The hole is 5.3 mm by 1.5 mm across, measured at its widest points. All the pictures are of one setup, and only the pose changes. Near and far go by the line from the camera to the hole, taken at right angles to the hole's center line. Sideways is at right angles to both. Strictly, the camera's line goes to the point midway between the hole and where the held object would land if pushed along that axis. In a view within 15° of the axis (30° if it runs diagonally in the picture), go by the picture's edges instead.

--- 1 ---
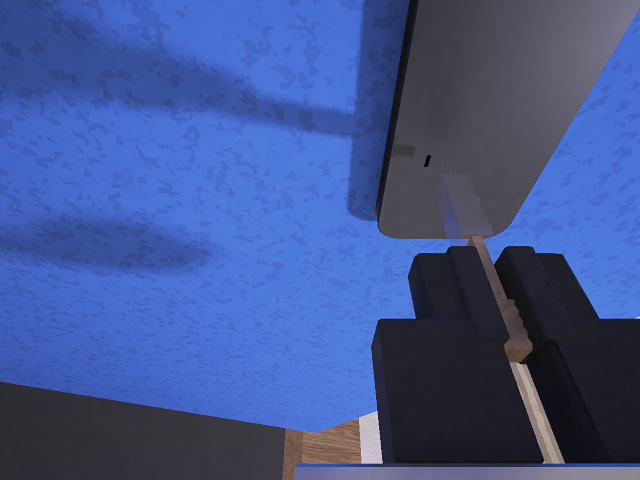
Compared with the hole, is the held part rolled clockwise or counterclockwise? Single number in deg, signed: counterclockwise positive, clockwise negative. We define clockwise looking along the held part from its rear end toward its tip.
0

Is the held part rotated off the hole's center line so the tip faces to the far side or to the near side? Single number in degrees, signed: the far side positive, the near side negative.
2

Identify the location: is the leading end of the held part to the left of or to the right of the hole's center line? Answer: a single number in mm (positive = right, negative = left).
5

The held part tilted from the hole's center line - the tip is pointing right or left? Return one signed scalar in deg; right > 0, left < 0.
0
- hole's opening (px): (427, 161)

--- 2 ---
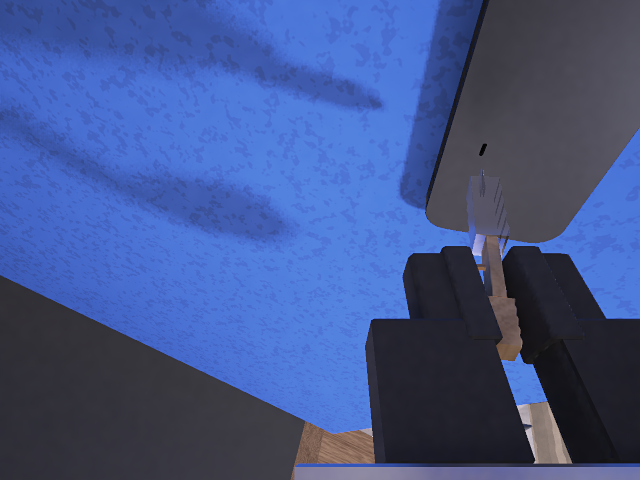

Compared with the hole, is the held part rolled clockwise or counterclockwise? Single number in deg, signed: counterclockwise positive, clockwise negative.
9

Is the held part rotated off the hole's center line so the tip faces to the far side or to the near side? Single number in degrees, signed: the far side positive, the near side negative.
0

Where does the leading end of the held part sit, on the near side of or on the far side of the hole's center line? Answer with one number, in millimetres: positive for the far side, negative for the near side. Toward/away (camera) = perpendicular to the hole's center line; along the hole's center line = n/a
-2

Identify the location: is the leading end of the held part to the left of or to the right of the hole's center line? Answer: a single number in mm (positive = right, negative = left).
-2

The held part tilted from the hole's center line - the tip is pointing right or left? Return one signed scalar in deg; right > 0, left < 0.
0
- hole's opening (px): (482, 149)

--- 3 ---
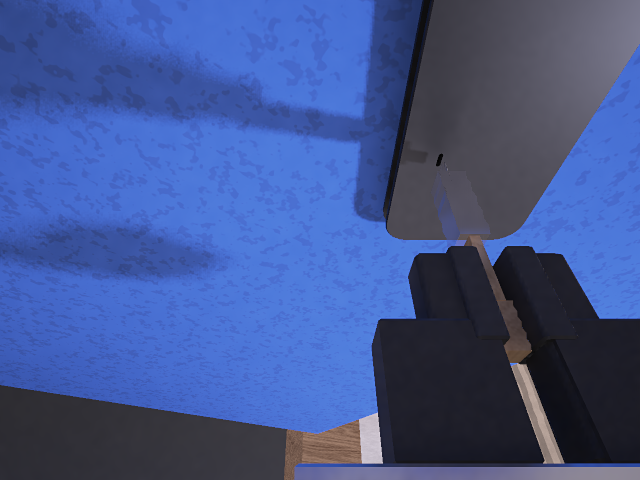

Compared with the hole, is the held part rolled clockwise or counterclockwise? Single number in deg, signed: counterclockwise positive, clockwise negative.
0

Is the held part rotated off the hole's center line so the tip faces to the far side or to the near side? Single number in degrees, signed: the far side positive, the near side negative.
0

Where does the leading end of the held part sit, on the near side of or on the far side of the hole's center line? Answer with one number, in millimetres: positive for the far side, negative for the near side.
0

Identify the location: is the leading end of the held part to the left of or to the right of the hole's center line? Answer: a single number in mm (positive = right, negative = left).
0

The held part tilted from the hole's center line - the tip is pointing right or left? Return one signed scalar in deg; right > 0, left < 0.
0
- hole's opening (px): (439, 160)

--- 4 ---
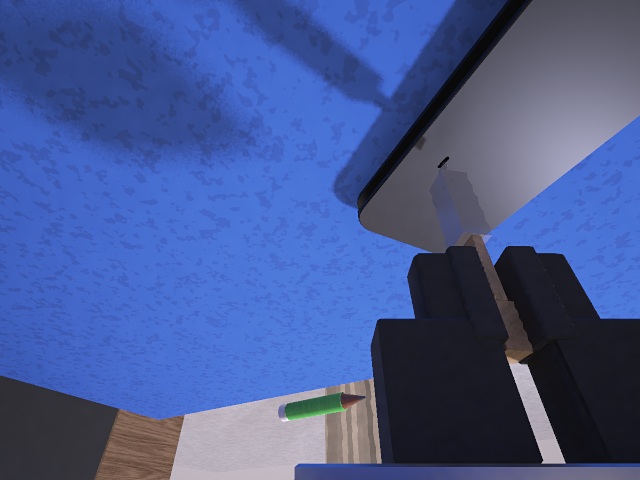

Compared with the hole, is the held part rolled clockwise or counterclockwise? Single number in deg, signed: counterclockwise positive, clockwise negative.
17

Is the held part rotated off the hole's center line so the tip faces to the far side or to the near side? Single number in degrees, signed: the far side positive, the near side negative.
0

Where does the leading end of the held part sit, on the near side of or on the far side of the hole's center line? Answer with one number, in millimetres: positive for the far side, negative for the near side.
-3

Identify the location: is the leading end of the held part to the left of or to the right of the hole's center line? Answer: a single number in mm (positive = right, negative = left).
-1

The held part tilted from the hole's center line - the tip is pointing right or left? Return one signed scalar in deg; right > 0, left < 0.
0
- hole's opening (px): (443, 162)
